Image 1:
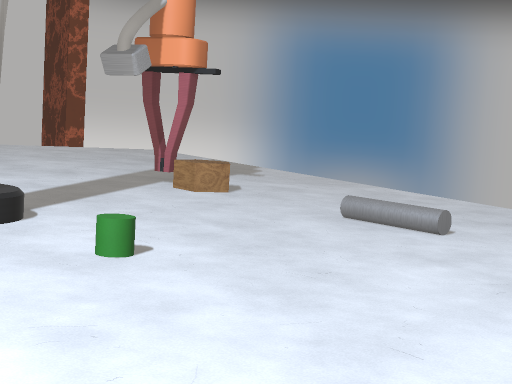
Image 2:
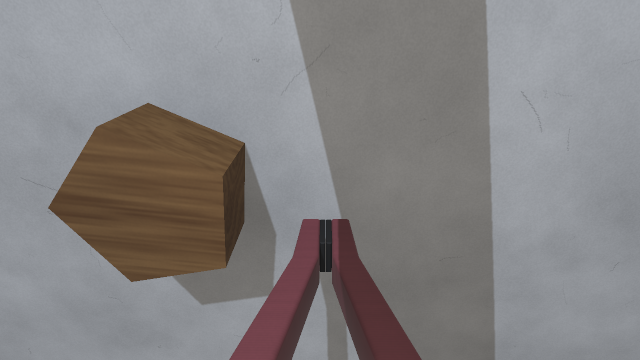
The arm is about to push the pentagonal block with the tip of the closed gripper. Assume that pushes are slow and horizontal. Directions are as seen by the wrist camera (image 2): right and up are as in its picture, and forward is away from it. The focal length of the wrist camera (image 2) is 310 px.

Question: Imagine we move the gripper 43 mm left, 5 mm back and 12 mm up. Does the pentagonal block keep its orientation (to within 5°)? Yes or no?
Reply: Yes

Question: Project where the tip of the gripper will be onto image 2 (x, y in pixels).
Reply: [216, 205]

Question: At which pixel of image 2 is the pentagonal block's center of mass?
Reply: [166, 195]
